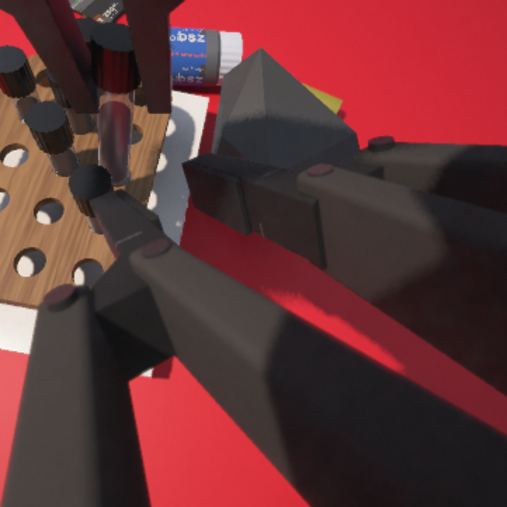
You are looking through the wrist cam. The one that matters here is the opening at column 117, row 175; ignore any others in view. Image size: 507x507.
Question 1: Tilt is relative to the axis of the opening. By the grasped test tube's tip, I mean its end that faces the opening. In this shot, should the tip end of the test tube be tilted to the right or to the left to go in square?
It should be tilted to the right.

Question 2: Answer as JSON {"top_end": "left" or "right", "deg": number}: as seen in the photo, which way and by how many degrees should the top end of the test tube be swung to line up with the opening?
{"top_end": "left", "deg": 9}

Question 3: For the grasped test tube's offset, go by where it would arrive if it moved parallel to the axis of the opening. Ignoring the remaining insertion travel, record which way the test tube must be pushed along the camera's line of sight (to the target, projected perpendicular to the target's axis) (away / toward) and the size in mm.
Away, 8.6 mm

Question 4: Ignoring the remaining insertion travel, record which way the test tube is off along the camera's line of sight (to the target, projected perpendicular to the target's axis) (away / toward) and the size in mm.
Toward, 8.6 mm

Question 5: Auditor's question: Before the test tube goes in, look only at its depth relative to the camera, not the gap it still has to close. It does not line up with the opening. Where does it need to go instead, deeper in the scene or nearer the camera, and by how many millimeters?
Deeper in the scene, 8.6 mm

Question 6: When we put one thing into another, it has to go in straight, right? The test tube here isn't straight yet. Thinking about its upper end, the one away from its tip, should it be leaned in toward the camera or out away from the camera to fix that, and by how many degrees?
In toward the camera, 9 degrees.
